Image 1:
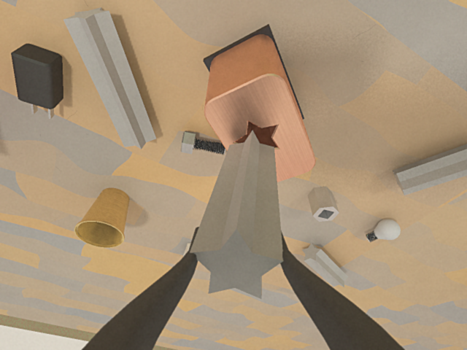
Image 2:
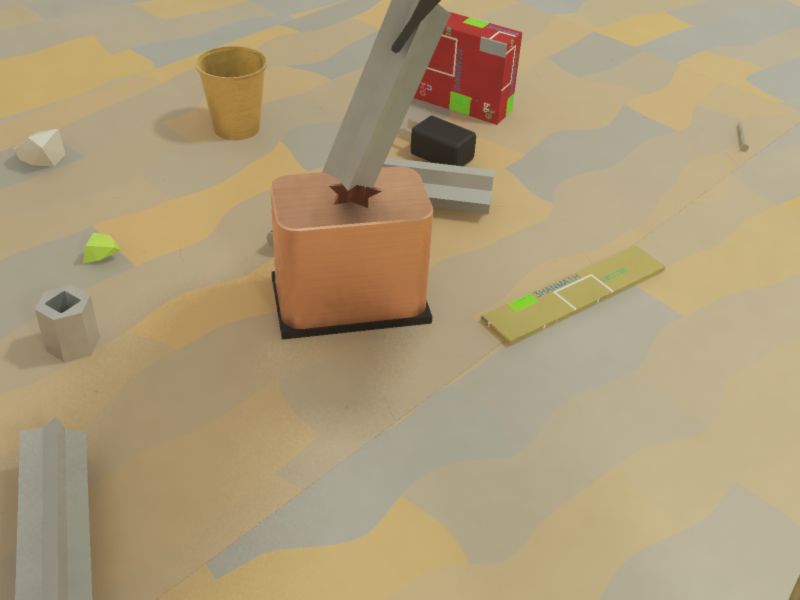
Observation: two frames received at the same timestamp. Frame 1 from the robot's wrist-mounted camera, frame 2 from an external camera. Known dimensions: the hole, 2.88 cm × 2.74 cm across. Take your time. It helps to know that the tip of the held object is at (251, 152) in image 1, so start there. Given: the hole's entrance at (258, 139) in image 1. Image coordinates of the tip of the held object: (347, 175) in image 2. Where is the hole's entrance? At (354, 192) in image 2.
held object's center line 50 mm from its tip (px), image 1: (246, 189)
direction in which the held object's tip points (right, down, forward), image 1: [0.11, -0.42, 0.90]
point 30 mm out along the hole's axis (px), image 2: (354, 142)
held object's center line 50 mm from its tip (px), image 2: (382, 93)
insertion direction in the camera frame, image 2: [-0.04, 0.76, 0.64]
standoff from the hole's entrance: 6.7 mm
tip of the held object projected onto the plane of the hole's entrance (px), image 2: (347, 186)
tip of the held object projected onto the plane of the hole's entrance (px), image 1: (251, 146)
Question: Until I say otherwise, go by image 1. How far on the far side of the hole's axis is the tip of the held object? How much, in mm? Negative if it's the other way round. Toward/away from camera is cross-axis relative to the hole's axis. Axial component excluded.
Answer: 4.5
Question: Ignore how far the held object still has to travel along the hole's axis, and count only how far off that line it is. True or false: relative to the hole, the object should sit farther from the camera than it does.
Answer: False
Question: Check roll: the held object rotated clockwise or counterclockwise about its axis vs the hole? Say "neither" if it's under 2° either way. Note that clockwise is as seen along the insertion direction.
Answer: clockwise
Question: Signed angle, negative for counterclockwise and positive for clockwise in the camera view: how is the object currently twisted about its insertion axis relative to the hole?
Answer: 26.7°
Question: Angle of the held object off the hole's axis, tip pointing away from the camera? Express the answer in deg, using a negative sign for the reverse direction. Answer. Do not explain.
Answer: 19.2
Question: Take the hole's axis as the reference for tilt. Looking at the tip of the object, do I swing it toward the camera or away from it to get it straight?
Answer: Toward
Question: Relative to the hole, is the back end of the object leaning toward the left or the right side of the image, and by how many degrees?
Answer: Toward the left side, 3.8 degrees
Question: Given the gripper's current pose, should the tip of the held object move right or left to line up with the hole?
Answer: right
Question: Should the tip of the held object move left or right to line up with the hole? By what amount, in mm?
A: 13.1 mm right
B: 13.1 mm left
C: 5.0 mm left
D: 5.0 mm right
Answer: D
